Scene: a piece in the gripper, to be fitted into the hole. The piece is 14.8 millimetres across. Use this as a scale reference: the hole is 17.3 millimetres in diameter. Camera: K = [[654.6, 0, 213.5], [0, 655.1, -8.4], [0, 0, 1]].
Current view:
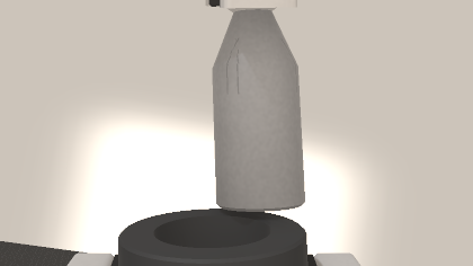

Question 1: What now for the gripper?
Swing the piece's rear end 5 deg toward the viewer, pivoting on its leading end. Shift the piece 7.6 mm to the left and 12.2 mm toward the viewer. Then push it straight in.
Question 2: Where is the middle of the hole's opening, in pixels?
[212, 230]
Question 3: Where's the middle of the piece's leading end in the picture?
[260, 205]
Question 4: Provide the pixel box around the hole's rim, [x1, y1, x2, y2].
[153, 215, 271, 248]
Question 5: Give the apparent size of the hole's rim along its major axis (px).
118 px
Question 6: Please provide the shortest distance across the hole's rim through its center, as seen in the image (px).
32 px
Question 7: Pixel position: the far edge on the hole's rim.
[214, 215]
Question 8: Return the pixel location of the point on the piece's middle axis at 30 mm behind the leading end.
[253, 25]
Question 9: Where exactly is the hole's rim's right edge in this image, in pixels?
[271, 229]
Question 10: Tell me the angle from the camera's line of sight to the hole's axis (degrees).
75 deg
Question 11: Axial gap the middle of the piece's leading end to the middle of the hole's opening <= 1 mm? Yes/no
yes
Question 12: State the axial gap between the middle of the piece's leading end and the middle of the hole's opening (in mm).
0.7 mm
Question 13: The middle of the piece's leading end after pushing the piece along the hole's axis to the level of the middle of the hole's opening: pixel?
[260, 209]
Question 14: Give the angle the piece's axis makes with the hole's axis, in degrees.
5 deg
